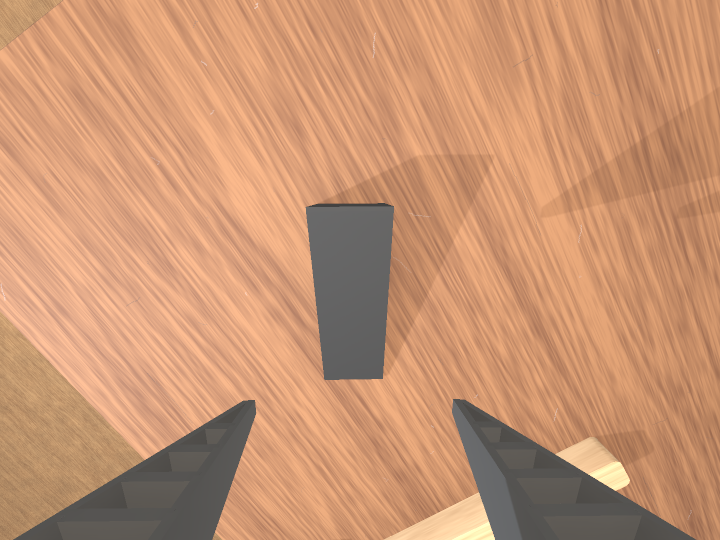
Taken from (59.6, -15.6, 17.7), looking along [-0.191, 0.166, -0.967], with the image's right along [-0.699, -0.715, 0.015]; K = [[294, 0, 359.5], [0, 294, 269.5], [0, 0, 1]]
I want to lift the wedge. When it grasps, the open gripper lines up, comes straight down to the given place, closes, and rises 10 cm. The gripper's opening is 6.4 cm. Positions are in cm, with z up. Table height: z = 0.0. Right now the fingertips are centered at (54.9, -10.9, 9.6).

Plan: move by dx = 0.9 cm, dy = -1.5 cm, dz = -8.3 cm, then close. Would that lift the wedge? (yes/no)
yes

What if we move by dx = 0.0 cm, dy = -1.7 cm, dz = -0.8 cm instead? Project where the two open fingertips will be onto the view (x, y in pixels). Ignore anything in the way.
(296, 360) and (482, 359)

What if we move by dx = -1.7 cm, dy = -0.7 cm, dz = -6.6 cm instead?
(326, 333) and (442, 333)

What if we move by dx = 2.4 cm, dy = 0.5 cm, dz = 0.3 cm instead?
(179, 377) and (392, 376)

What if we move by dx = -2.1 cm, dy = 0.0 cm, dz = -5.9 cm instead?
(321, 351) and (441, 351)

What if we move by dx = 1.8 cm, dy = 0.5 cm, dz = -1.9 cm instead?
(226, 352) and (396, 351)

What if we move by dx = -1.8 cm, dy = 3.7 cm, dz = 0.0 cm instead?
(226, 499) and (405, 497)

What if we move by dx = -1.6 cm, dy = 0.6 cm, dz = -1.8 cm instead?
(291, 408) and (451, 407)
